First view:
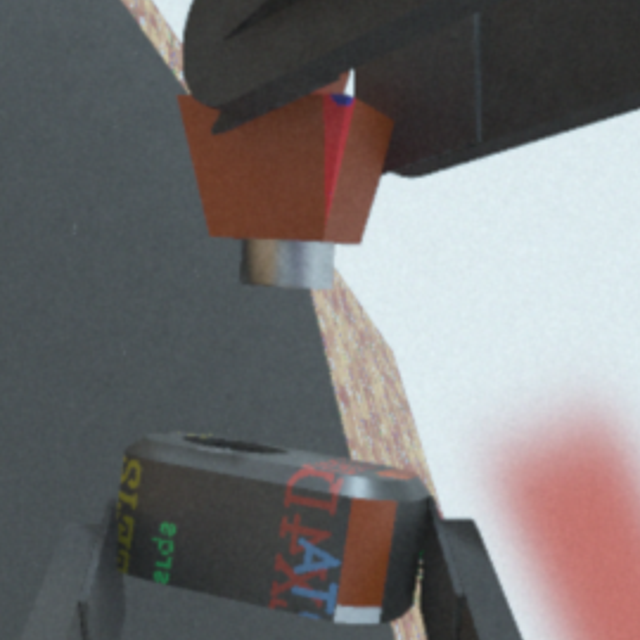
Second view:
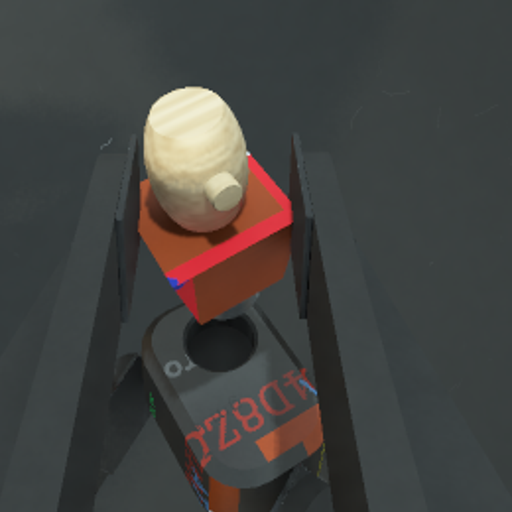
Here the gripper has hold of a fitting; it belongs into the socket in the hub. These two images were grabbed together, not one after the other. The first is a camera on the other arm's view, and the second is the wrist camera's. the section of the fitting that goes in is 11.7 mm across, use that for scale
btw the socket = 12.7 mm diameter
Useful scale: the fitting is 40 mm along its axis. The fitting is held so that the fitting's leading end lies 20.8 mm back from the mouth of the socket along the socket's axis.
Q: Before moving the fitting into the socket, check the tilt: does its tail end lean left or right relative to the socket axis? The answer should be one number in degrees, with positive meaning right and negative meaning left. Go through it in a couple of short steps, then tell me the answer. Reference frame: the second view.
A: Tip at [225, 290]
30 mm back along its center line: [197, 162]
If it were straight, that would be at [229, 157]
The difference has a component of 31.6 px left
At about 7.12 px/mm, that's 31.6 / 7.12 = 4.4 mm
Its tail end leans asin(4.4 / 30) = 8° that way, so its tip points right
So: -8

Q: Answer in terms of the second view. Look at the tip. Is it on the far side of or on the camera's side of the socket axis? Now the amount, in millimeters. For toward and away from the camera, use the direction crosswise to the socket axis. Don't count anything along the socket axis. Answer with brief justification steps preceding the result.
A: The second view: tip at [225, 290], socket at [220, 337]
The first view: tip at [286, 286], socket at [235, 445]
Let g be the gap along the axis, d the offset away from the second view's camera, and s the offset to the right in the second view
s ≈ 0.7 mm
In the second view it looks 7.4 mm out along the axis: 0.55 g + 0.83 d = 7.4
In the first view it looks 20.4 mm out along the axis: 1.0 g + 0.07 d + 0.06 s = 20.4
Solving: g = 20.7 mm, d = -4.8 mm
So: 4.8 mm to the camera's side

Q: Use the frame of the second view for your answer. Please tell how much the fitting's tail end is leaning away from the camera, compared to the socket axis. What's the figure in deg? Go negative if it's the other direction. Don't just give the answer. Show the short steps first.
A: Tip at [225, 290]
30 mm back along its center line: [197, 162]
If it were straight, that would be at [229, 157]
The difference has a component of 3.3 px towards the camera
At about 5.01 px/mm, that's 3.3 / 5.01 = 0.7 mm
Its tail end leans asin(0.7 / 30) = 1° that way, so its tip points away from the camera
So: -1
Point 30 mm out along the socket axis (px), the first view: [268, 211]
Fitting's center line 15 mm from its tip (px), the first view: [291, 161]
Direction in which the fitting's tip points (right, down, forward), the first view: [-0.05, 0.98, 0.17]
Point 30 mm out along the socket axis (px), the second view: [222, 229]
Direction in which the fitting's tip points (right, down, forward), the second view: [0.09, 0.78, 0.62]
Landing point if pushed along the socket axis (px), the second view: [223, 362]
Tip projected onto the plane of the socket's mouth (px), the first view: [262, 451]

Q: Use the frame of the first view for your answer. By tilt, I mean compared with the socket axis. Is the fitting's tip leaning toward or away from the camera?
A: It's leaning away from the camera.

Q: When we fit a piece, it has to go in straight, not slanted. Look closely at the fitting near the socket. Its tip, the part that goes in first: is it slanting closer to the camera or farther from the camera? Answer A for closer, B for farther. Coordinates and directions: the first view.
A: B
